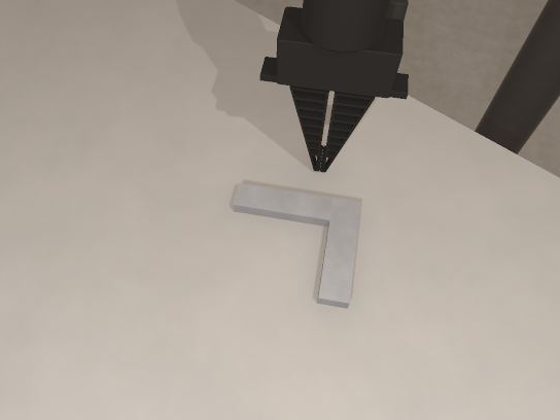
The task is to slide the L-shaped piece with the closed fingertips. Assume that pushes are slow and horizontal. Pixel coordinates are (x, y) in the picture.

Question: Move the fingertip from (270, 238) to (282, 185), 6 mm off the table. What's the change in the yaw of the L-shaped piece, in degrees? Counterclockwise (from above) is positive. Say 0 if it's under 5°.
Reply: -29
